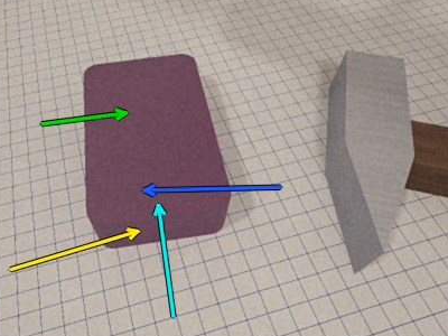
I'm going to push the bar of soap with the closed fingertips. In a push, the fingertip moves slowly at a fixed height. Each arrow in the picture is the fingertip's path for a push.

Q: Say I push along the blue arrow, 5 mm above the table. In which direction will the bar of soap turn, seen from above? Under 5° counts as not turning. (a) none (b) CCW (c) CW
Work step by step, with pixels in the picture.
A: The push goes from [280, 187] to [144, 190].
In the picture, it goes mostly left.
The center of mass is at [150, 142]. Projected to the push's height, it's at [151, 151].
The push's line passes below the center of mass.
Pushing left, below the center of mass, turns it clockwise.
Answer: c
